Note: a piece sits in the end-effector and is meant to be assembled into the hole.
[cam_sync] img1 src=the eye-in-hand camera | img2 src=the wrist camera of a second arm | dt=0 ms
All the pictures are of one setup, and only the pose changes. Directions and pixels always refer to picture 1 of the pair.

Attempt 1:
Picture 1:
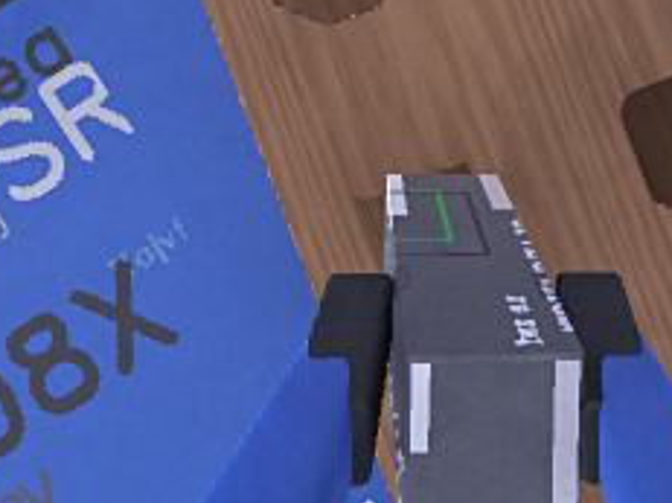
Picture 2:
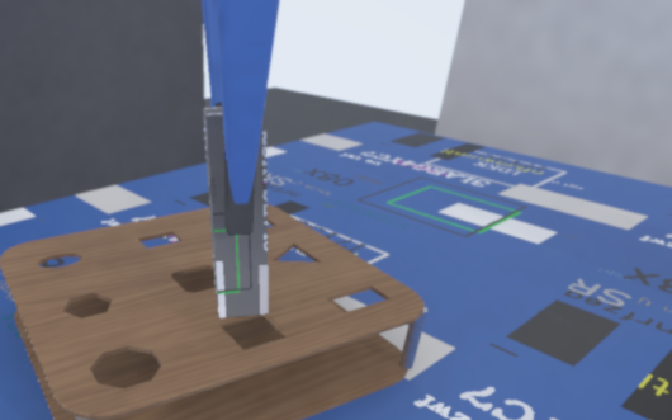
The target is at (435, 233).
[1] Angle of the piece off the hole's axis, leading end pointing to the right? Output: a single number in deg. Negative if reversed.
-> -5
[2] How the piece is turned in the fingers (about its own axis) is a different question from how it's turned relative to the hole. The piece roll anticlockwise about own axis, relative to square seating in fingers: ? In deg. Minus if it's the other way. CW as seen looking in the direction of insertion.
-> -2
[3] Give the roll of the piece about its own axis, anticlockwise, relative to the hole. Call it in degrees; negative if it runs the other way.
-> -22

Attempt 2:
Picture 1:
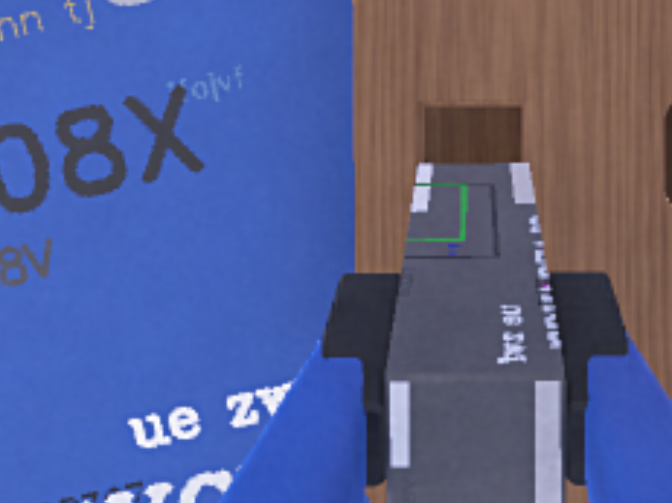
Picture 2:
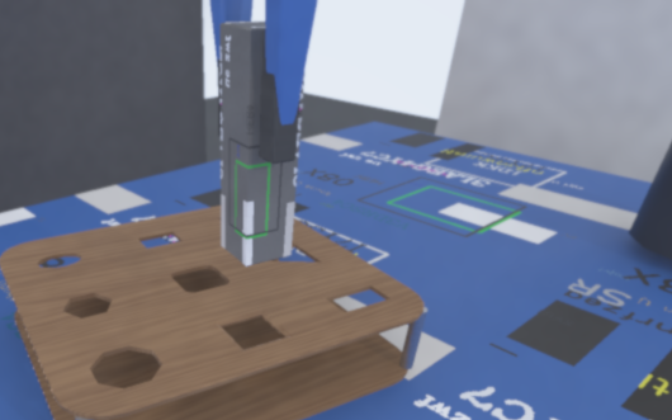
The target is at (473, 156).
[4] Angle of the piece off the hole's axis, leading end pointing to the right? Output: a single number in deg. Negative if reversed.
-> 0
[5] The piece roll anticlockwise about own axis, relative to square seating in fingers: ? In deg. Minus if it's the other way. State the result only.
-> 0
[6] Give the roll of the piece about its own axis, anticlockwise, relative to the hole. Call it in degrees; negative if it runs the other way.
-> 0

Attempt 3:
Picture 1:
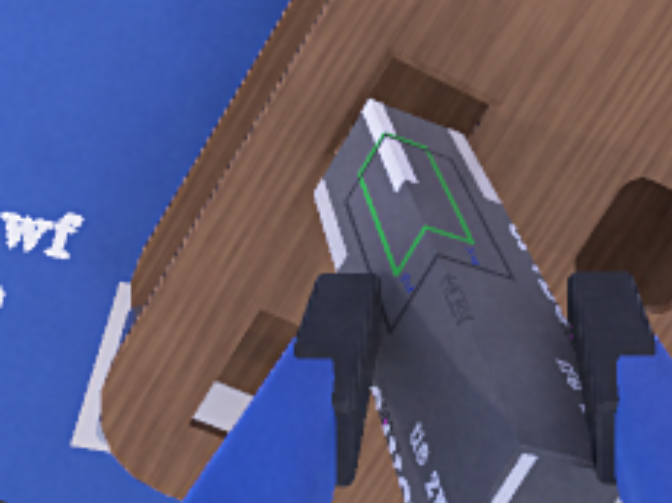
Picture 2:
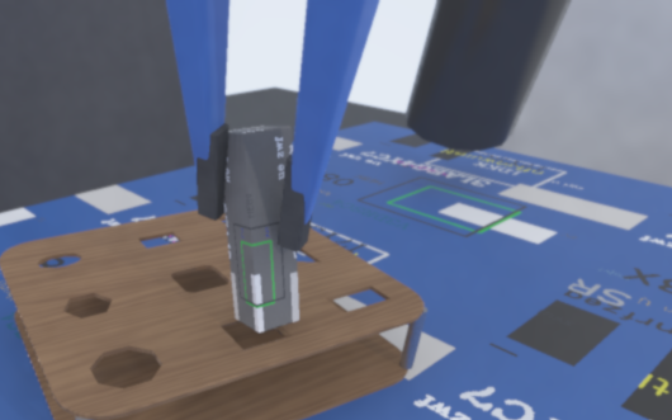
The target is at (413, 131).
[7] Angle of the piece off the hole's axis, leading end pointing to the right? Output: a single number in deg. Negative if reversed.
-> -9
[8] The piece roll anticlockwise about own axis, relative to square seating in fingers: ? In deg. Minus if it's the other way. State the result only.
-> -32
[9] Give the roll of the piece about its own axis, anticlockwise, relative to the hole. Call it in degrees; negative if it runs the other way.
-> 1

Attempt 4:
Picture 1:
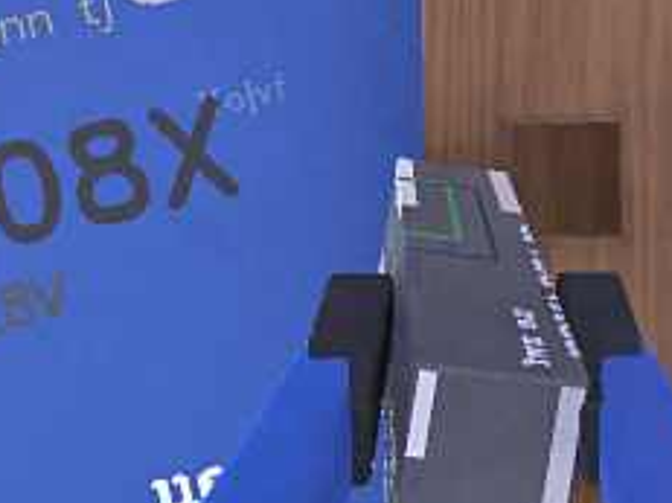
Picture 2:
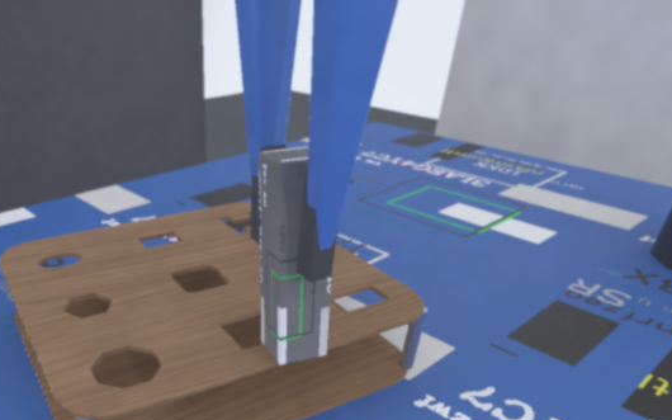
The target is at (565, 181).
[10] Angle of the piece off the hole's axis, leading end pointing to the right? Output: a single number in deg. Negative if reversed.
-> -5
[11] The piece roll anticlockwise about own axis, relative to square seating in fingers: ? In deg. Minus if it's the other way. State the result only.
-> -10
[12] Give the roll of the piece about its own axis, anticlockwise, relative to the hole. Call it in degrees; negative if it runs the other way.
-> -10

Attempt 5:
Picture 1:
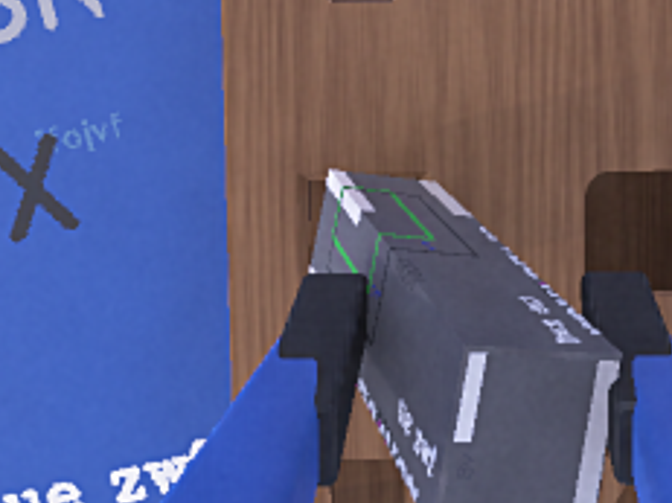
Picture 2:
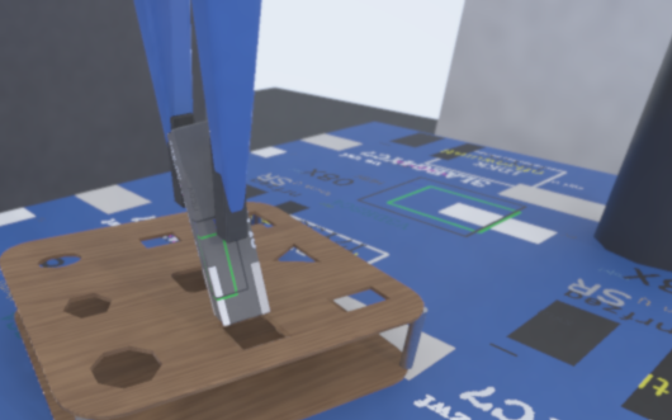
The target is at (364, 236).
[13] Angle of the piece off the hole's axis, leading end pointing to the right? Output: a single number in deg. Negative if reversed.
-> -17
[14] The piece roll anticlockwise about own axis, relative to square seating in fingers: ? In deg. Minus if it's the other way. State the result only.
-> -12
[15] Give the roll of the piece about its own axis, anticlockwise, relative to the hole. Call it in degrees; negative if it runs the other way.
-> -13
